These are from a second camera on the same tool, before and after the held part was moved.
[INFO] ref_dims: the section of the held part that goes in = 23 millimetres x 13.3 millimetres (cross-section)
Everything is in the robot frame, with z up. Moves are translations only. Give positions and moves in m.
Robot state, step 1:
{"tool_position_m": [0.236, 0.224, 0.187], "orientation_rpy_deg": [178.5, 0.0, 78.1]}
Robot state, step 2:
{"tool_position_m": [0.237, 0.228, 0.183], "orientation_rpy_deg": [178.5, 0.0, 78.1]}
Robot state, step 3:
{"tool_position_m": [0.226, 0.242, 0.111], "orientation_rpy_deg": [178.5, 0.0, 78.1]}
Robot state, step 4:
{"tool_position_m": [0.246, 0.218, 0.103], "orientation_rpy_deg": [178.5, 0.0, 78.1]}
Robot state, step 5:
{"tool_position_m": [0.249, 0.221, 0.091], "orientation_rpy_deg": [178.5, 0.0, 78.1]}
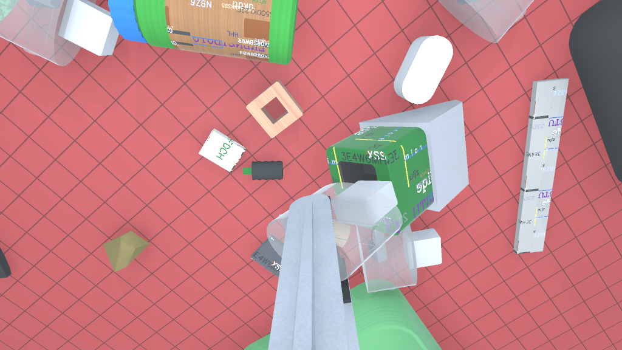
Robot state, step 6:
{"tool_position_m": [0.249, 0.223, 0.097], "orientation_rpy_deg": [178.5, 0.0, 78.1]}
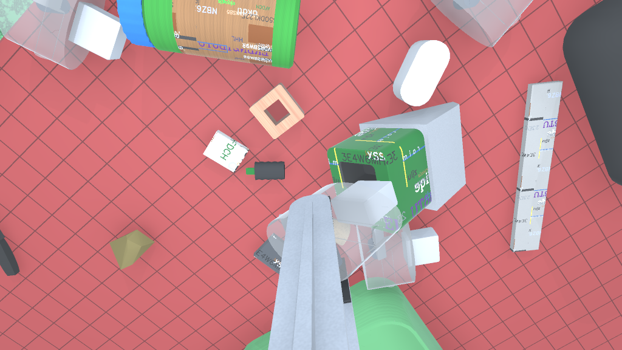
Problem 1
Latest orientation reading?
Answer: [178.5, 0.0, 78.1]
